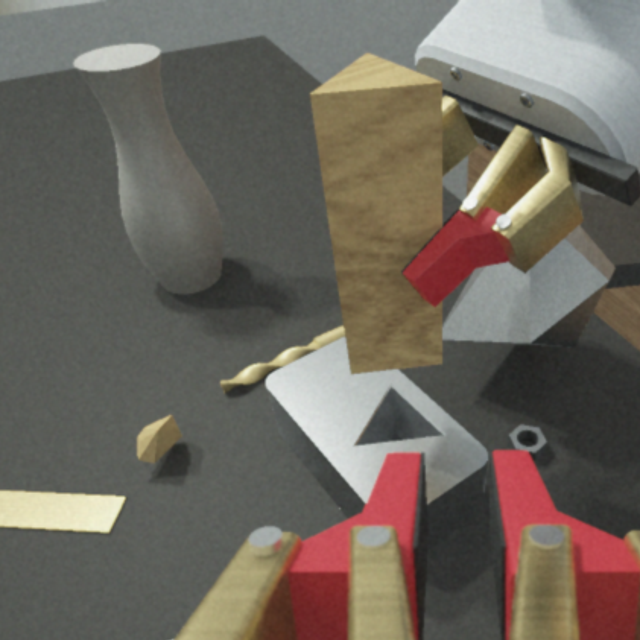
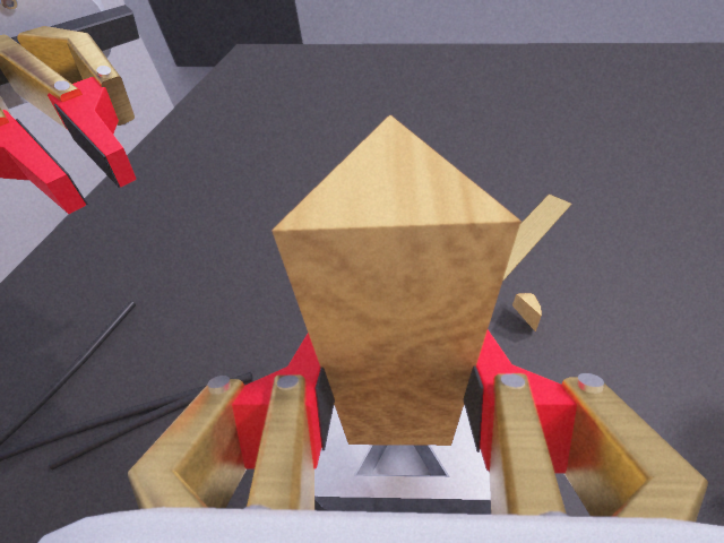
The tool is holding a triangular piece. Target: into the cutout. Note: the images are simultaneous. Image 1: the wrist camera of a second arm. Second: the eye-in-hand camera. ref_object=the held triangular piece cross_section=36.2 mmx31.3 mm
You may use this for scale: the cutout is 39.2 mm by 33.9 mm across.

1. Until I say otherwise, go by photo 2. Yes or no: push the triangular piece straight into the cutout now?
Yes. It's lined up and straight, so guide it straight in.
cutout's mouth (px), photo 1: (396, 420)
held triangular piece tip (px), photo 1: (393, 351)
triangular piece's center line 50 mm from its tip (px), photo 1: (385, 245)
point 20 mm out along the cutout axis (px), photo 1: (394, 389)
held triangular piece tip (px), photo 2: (398, 415)
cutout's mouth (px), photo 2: (400, 447)
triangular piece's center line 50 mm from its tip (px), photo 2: (396, 349)
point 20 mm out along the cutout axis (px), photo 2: (399, 432)
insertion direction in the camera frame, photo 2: [0.09, 0.64, 0.77]
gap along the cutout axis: 41.9 mm
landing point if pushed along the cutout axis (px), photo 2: (399, 448)
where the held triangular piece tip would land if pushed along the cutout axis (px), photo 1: (398, 420)
